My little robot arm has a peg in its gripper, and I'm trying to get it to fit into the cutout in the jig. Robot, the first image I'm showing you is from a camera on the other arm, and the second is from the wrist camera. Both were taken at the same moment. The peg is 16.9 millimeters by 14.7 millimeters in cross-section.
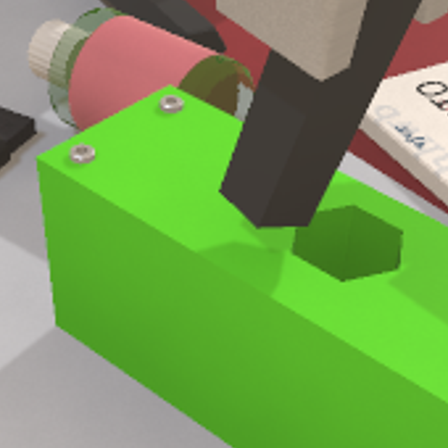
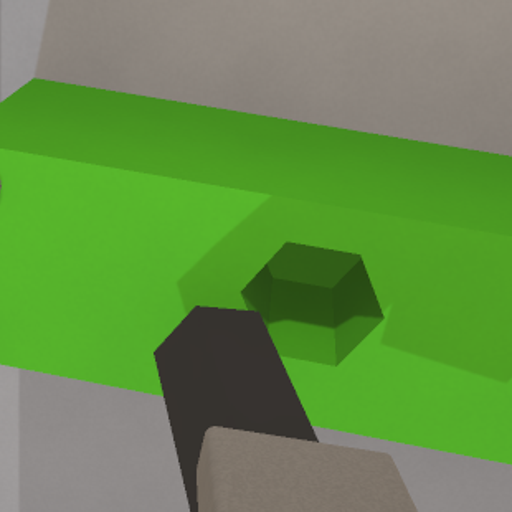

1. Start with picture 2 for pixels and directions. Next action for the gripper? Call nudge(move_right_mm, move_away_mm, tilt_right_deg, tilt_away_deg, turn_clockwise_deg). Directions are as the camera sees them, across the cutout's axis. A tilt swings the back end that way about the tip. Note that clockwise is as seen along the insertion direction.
nudge(12.1, -5.3, -17, -3, -3)
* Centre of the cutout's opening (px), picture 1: [347, 241]
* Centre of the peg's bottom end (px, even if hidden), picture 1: [269, 192]
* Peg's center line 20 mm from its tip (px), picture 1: [308, 100]
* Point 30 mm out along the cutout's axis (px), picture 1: [374, 73]
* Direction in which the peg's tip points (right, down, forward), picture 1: [-0.28, 0.54, 0.80]
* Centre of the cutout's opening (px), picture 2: [311, 305]
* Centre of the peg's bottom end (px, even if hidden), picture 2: [215, 354]
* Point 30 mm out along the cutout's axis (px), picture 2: [312, 432]
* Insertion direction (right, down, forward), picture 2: [0.14, -0.30, 0.94]
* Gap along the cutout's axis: 7 mm
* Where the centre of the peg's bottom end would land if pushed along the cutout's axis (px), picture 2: [220, 329]
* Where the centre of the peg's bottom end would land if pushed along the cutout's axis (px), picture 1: [266, 227]

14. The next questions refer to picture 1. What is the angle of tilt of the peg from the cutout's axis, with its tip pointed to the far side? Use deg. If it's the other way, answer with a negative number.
11

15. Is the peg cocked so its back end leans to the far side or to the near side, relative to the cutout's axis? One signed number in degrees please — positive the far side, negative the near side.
-11

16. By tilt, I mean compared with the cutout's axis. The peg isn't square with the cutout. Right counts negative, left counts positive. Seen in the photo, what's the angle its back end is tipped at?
-13°
